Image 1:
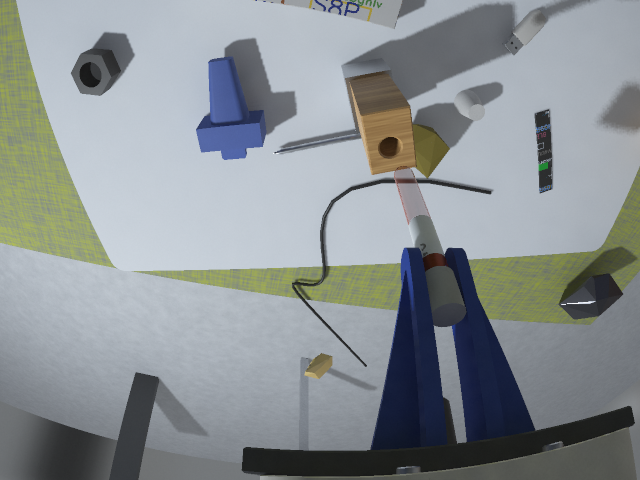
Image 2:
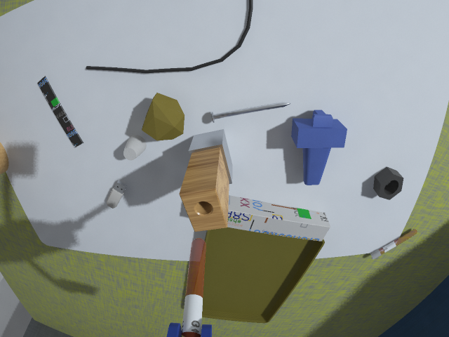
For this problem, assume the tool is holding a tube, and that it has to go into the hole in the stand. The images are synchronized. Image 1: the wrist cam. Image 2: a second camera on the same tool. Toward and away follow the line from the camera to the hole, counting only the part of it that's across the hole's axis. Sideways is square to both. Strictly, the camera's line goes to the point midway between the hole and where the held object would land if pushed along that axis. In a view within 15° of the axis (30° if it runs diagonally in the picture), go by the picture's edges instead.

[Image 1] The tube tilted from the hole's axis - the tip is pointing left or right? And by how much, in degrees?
right, 1 deg
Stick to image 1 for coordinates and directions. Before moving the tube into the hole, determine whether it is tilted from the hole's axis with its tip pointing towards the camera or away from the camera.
away
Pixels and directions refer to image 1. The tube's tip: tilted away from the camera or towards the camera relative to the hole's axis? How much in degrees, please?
away, 3 deg
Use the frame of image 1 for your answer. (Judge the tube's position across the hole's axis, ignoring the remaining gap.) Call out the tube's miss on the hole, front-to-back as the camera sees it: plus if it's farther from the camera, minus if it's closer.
-2 mm
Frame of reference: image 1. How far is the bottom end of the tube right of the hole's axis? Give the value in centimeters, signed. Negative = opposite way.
0.1
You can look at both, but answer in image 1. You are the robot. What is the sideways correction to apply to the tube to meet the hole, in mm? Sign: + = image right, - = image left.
-1 mm
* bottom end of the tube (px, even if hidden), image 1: (402, 170)
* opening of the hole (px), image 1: (390, 147)
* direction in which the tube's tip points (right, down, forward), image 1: [0.02, -0.63, 0.78]
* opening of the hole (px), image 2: (203, 208)
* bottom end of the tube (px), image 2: (199, 240)
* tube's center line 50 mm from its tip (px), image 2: (192, 315)
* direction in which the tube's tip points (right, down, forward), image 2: [0.00, -0.54, 0.84]
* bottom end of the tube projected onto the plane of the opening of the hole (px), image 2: (203, 211)
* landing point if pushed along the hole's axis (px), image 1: (391, 144)
